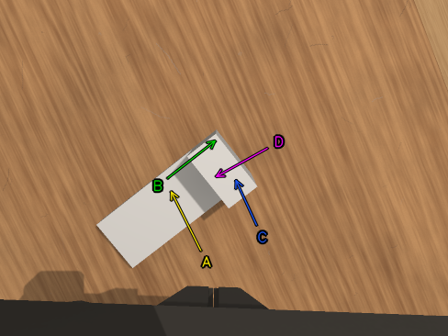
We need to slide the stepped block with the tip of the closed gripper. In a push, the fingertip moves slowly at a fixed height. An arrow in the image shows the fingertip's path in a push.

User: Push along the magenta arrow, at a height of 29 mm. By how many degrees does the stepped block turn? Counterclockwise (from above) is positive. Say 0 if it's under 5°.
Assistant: 0
